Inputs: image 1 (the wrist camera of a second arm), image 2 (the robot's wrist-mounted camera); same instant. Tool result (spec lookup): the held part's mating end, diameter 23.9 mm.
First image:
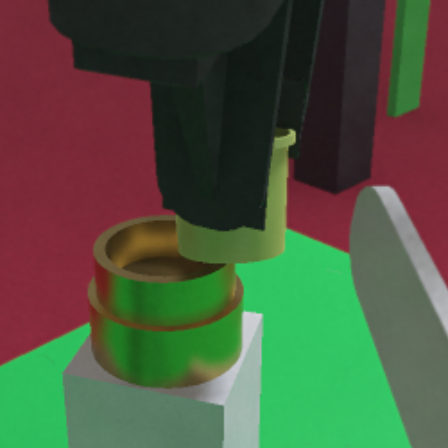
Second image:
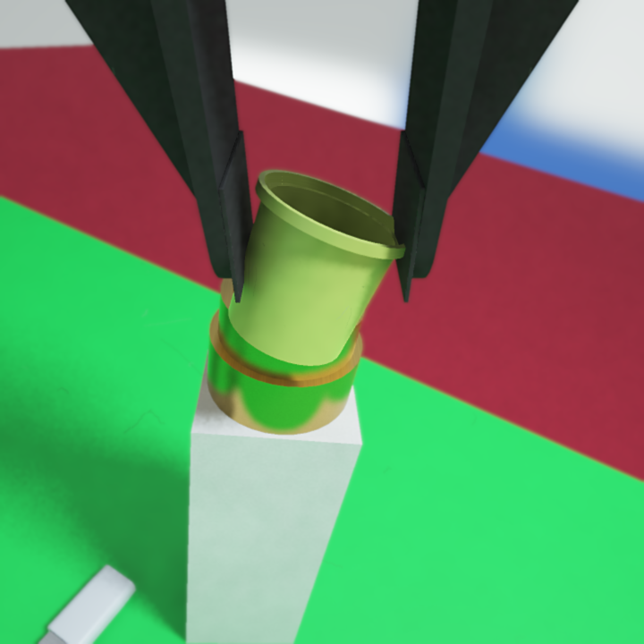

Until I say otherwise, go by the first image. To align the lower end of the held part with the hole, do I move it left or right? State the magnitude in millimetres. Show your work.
Lower end at (231, 249), hole at (163, 246)
Gap along the axis ≈ 2.9 mm
Pushed straight in, it lands at (230, 260)
Its miss has a component of 66.9 px right
Scale that way ≈ 4.31 px/mm
Offset = 66.9 / 4.31 = 15.5 mm
Answer: Left, 15.5 mm
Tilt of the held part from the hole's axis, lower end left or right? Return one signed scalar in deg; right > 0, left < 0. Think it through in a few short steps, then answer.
Lower end at (231, 249)
10 mm back along its center line: (229, 206)
If it were straight, that would be at (231, 210)
The difference has a component of 1.3 px left
At about 4.51 px/mm, that's 1.3 / 4.51 = 0.3 mm
Its upper end leans asin(0.3 / 10) = 2° that way, so its lower end points right
Answer: 2
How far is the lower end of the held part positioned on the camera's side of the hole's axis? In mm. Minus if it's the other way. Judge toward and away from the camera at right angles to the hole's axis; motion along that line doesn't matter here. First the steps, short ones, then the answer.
The first image: lower end at (231, 249), hole at (163, 246)
The second image: lower end at (286, 326), hole at (294, 293)
Let g be the gap along the axis, d the offset away from the first image's camera, and s the offset to the right in the first image
s ≈ 15.5 mm
In the first image it looks -0.9 mm out along the axis: 0.88 g + 0.47 d - 0.02 s = -0.9
In the second image it looks -0.5 mm across the axis (right is positive): 0.93 d + 0.38 s = -0.5
Solving: g = 3.0 mm, d = -6.9 mm
Answer: 6.9
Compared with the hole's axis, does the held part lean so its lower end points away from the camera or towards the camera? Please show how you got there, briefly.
Lower end at (231, 249)
10 mm back along its center line: (229, 206)
If it were straight, that would be at (231, 210)
The difference has a component of 4.5 px away from the camera
At about 1.95 px/mm, that's 4.5 / 1.95 = 2.3 mm
Its upper end leans asin(2.3 / 10) = 13° that way, so its lower end points towards the camera
Answer: Towards
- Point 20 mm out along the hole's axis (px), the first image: (162, 169)
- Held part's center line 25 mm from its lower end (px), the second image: (334, 213)
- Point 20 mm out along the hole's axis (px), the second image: (307, 214)
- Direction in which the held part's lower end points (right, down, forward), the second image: [-0.38, 0.80, 0.46]
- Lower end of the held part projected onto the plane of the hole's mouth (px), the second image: (284, 338)
